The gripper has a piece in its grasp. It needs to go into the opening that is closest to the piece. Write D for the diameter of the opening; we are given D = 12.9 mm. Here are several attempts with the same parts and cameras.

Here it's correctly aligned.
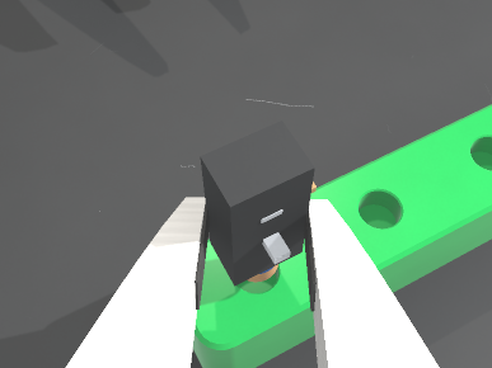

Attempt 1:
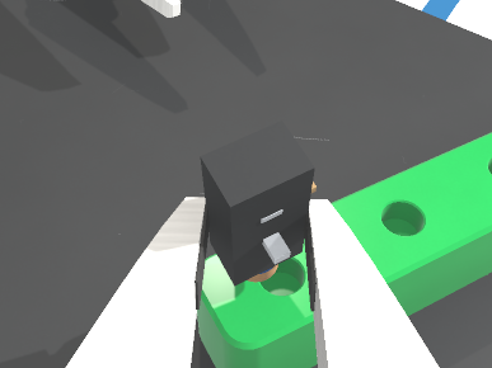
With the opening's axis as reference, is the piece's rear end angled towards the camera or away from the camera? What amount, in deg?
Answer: towards, 9 degrees

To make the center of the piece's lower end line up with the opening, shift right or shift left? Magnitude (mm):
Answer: right, 7.2 mm
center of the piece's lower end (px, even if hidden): (255, 261)
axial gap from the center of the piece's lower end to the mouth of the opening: 6.4 mm

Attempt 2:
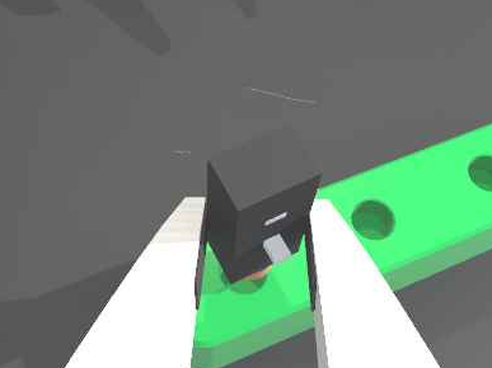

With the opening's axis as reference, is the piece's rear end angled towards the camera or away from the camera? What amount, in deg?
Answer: away, 1 degree

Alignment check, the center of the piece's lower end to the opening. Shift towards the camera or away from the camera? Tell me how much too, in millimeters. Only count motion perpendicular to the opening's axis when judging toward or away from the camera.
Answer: towards, 1.3 mm

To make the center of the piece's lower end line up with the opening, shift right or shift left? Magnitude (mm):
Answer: left, 1.3 mm
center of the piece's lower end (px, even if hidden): (250, 259)
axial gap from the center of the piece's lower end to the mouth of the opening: 6.5 mm
